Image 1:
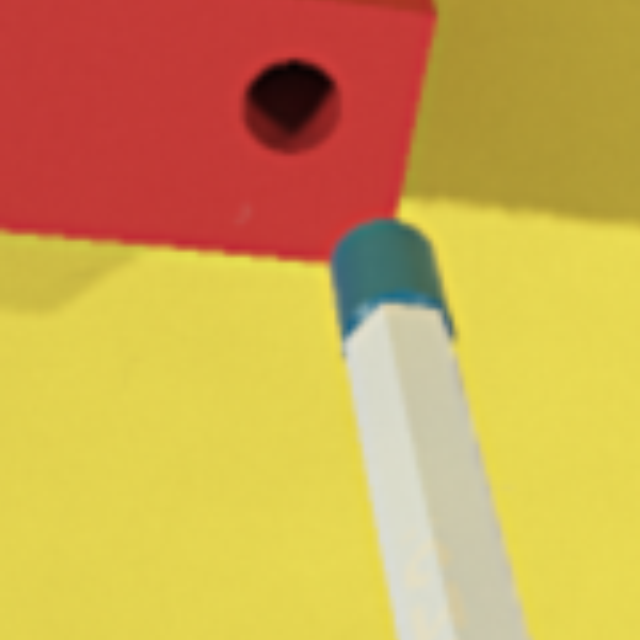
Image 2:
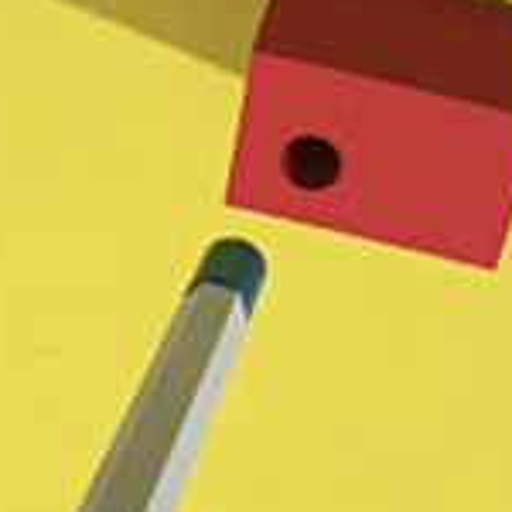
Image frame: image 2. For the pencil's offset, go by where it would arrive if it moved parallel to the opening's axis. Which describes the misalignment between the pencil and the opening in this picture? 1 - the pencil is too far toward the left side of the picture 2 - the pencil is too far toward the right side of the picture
1
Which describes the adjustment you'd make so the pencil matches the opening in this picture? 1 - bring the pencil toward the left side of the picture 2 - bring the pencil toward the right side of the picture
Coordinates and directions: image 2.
2
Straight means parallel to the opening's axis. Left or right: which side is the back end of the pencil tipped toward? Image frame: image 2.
Left
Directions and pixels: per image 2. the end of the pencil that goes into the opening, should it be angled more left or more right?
left
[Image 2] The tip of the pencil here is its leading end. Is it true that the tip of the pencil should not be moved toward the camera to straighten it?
No
